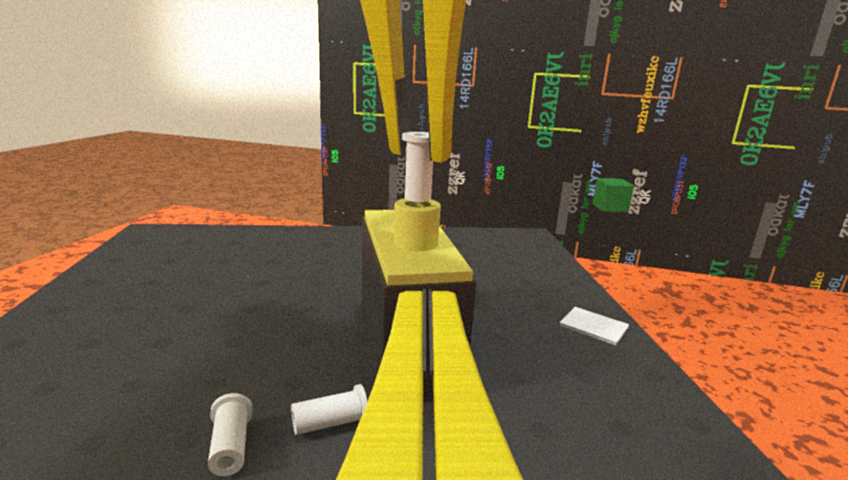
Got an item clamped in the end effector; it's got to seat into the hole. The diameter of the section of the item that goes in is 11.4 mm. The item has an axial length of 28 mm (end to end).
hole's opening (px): (417, 203)
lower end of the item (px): (417, 198)
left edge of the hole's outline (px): (404, 203)
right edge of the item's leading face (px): (430, 198)
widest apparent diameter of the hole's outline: 26 px
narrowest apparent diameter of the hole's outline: 8 px
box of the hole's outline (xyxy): [404, 200, 430, 207]
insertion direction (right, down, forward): [-0.05, 0.93, 0.35]
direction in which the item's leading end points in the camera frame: [-0.05, 0.93, 0.35]
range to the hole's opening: 22.0 cm
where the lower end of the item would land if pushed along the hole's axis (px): (417, 203)
